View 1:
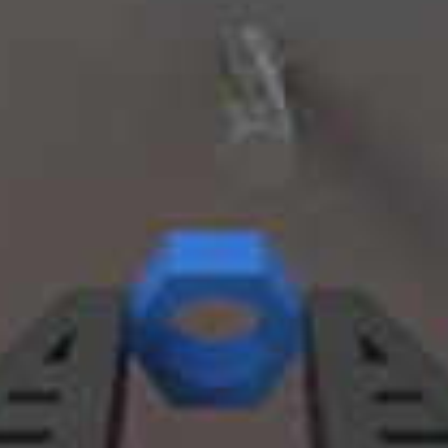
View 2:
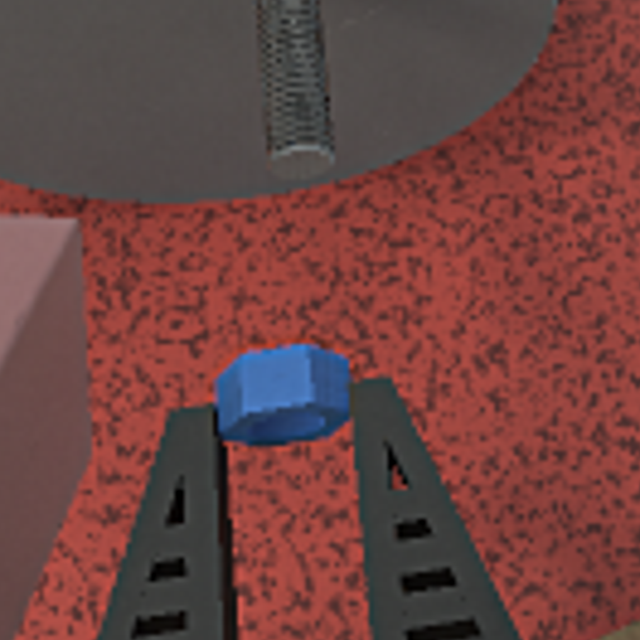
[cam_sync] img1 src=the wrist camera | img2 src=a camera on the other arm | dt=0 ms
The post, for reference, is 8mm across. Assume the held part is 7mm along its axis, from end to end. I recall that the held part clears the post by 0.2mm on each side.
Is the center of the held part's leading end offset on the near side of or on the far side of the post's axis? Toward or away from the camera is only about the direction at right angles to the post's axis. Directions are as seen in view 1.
far side
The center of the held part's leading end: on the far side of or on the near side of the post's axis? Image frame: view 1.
far side
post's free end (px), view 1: [259, 163]
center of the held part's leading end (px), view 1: [215, 299]
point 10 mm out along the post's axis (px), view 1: [262, 206]
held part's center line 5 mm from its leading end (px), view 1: [215, 331]
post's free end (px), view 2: [301, 164]
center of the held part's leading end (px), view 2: [281, 367]
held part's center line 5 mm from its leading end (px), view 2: [285, 410]
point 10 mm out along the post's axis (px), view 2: [308, 241]
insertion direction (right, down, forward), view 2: [-0.16, -0.83, 0.53]
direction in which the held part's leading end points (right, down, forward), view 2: [-0.17, -0.85, 0.50]
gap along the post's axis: 23.7 mm
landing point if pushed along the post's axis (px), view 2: [266, 178]
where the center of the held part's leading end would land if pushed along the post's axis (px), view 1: [215, 183]
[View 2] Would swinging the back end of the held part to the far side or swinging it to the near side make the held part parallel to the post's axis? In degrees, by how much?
near side, 2.1 deg
